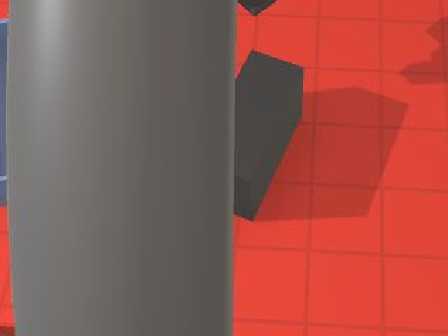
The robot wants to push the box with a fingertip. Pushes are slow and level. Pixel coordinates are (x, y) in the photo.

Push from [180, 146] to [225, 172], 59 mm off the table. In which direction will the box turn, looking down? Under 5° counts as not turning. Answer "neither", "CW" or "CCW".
CCW
